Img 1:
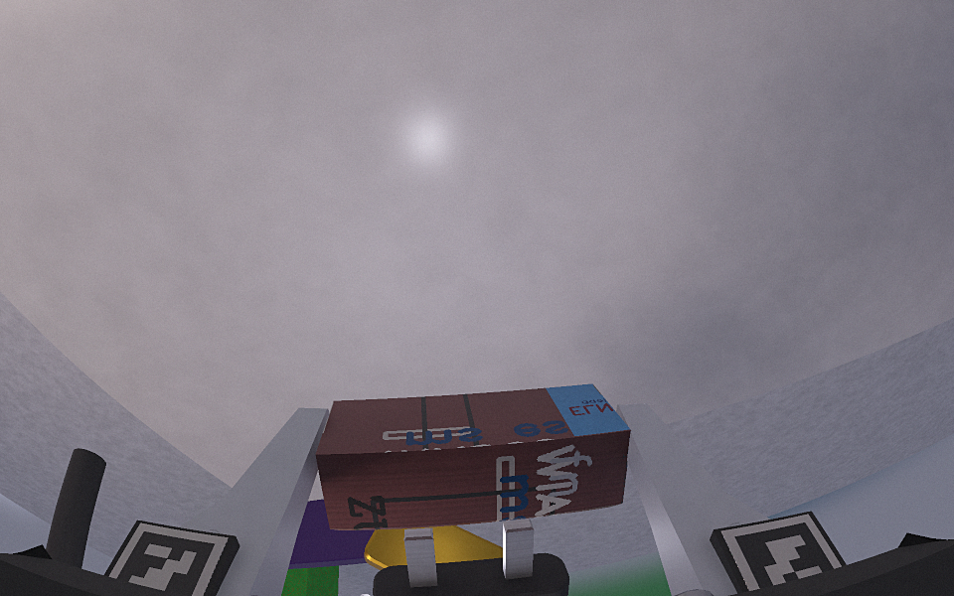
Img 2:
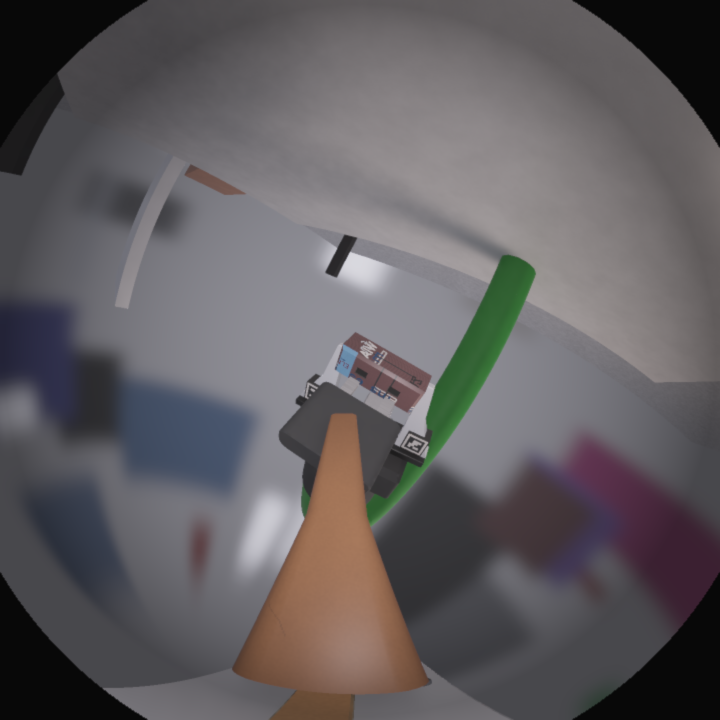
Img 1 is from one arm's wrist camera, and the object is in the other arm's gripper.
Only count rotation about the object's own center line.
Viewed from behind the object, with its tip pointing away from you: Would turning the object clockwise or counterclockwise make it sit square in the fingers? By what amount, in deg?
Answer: 18° counterclockwise
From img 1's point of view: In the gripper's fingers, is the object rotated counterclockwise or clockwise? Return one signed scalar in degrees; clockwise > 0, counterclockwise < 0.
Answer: -18
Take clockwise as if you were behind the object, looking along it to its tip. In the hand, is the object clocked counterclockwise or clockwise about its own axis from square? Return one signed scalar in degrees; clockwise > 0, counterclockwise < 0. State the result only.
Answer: +18
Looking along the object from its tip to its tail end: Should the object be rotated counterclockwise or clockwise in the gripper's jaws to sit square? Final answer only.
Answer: Clockwise
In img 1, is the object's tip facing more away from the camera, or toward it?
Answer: Toward
